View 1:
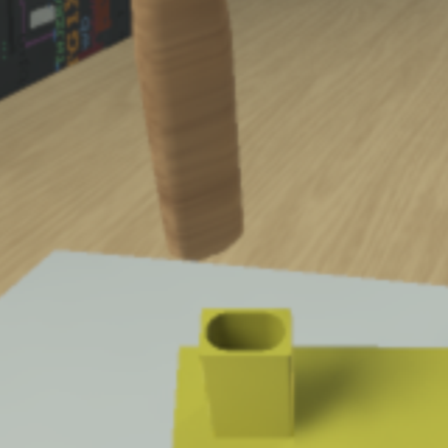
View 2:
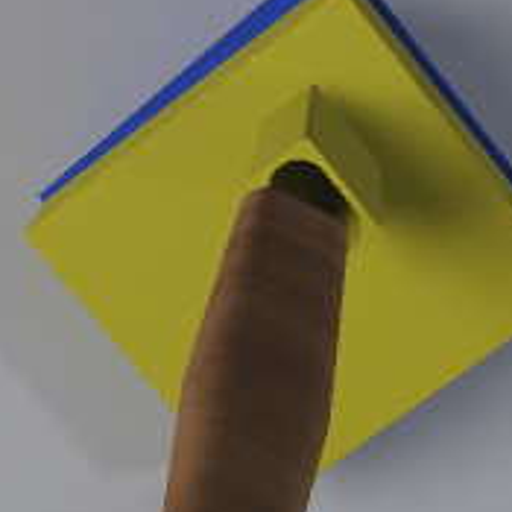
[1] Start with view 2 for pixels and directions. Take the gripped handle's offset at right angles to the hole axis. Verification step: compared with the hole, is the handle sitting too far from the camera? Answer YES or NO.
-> NO

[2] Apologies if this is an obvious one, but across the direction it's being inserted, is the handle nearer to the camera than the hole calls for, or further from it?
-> nearer

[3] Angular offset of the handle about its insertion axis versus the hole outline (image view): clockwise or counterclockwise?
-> counterclockwise

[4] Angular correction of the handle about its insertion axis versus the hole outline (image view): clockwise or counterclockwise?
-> clockwise

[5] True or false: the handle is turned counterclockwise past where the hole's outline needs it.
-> True

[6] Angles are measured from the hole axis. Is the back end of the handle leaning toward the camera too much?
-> No

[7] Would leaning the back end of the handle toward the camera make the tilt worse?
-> No

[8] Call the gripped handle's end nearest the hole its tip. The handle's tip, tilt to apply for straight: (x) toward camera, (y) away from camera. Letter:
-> y

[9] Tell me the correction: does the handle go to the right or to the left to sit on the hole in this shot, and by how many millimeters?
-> To the right, 2.5 millimeters
